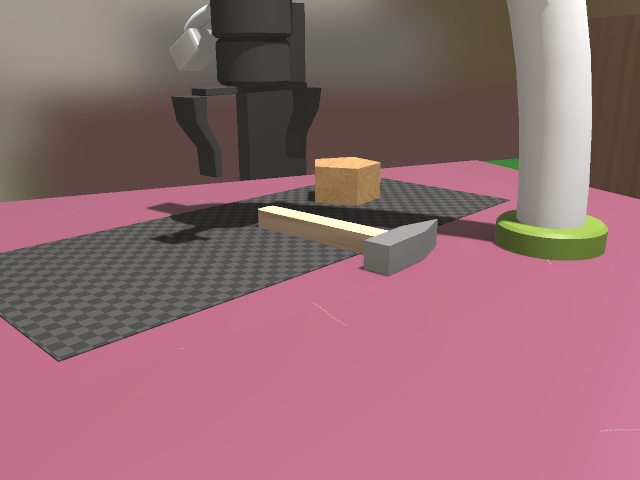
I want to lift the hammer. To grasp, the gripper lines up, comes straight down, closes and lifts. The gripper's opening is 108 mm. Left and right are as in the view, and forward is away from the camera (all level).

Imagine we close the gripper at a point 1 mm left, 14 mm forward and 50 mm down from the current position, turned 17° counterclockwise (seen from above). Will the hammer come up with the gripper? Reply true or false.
false
